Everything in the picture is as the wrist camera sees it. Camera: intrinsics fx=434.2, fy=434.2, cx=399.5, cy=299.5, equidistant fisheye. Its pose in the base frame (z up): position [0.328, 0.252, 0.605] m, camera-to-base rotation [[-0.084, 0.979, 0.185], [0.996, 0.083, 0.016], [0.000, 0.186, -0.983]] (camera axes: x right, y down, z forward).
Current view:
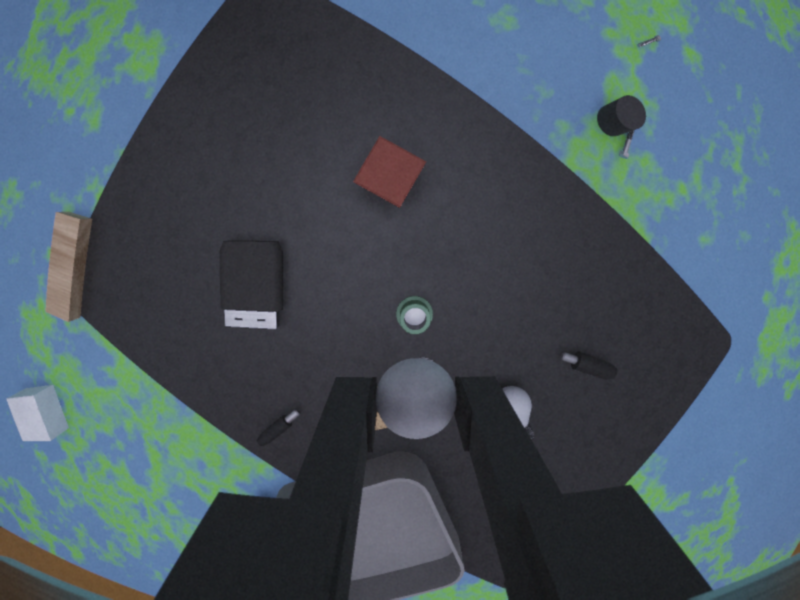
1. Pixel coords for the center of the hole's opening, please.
[415, 319]
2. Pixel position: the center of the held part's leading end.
[423, 371]
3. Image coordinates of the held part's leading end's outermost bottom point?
[423, 386]
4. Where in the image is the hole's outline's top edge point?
[415, 308]
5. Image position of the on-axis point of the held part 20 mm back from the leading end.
[418, 390]
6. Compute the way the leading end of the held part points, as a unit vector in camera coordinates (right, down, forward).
[0.14, -0.15, 0.98]
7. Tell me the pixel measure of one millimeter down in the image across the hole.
1.7
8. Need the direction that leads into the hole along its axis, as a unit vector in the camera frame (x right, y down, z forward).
[0.00, -0.19, 0.98]
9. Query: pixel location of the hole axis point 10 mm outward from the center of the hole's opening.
[416, 323]
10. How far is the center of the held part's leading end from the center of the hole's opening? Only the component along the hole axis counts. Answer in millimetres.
Unclear from nearly end-on: about 83 to 109 mm. A side view would settle it.
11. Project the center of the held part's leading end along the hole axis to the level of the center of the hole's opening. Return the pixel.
[415, 317]
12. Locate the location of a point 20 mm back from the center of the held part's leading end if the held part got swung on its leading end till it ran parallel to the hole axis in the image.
[426, 392]
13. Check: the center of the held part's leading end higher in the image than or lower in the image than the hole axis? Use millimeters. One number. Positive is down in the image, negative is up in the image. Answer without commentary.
-1
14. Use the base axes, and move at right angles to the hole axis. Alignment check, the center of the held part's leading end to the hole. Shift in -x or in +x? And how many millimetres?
1 mm +x
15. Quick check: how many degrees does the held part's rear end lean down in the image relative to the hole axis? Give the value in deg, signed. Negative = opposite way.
-2
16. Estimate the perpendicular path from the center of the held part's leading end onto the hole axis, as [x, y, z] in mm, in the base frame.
[0.8, 0.1, 0.0]
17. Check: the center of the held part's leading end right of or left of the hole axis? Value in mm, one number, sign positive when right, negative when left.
0
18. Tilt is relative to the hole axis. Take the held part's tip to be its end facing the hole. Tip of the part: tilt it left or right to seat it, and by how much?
Left by 8°
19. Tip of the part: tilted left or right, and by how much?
Right by 8°
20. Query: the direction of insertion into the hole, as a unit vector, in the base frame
[0.00, 0.00, -1.00]
